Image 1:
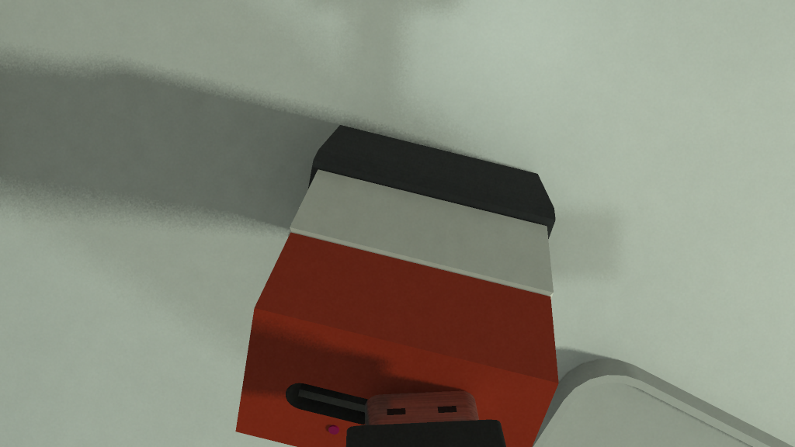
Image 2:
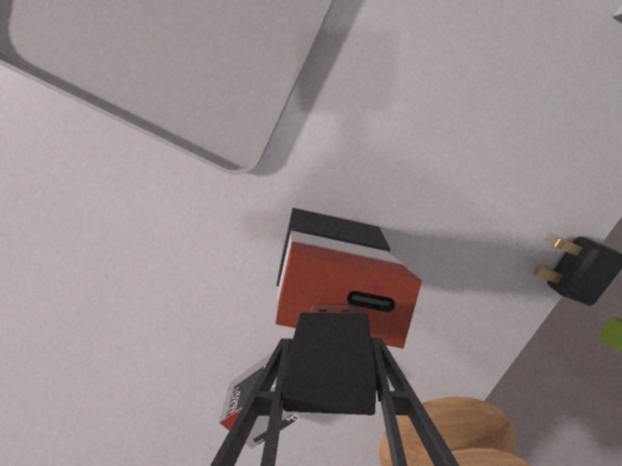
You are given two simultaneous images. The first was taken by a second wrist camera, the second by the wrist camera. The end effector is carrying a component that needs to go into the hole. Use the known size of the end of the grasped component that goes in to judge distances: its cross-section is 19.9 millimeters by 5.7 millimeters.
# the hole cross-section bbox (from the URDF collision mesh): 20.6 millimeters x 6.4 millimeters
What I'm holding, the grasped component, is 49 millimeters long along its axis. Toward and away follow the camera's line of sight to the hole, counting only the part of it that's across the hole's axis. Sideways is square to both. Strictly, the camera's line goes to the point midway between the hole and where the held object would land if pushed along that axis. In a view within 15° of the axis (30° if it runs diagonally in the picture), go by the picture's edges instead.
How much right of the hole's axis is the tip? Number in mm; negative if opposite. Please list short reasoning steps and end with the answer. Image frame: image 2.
Tip at (334, 311), hole at (371, 301)
Gap along the axis ≈ 1.7 mm
Pushed straight in, it lands at (334, 309)
Its miss has a component of 37.0 px left
Scale that way ≈ 2.45 px/mm
Offset = 37.0 / 2.45 = 15.1 mm
So: -15.1

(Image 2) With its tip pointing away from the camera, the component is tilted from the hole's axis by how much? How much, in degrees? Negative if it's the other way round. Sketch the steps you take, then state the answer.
Tip at (334, 311)
30 mm back along its center line: (331, 354)
If it were straight, that would be at (345, 346)
The difference has a component of 2.0 px away from the camera
At about 2.94 px/mm, that's 2.0 / 2.94 = 0.7 mm
Its back end leans asin(0.7 / 30) = 1° that way, so its tip points toward the camera
So: -1

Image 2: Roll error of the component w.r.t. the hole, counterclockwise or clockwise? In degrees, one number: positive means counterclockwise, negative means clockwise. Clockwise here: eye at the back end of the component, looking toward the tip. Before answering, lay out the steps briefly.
Across its tip, its midline runs from (310, 310) to (359, 311)
Matched to the hole, that would run from (311, 305) to (358, 317)
So it's rolled about 14° counterclockwise
So: 14

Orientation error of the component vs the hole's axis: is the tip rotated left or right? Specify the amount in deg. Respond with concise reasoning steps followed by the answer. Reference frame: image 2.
Tip at (334, 311)
30 mm back along its center line: (331, 354)
If it were straight, that would be at (345, 346)
The difference has a component of 16.3 px left
At about 3.14 px/mm, that's 16.3 / 3.14 = 5.2 mm
Its back end leans asin(5.2 / 30) = 10° that way, so its tip points right
So: Right, 10°
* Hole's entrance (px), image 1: (339, 405)
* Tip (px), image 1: (420, 405)
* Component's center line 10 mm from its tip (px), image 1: (423, 441)
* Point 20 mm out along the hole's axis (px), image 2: (383, 321)
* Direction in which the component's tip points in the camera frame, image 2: [0.09, -0.23, 0.97]
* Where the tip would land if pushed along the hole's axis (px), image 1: (421, 398)

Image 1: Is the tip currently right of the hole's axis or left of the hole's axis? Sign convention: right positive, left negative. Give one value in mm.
14.4

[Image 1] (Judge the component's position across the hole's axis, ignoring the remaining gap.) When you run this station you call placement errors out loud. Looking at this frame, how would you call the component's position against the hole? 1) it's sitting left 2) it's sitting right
2
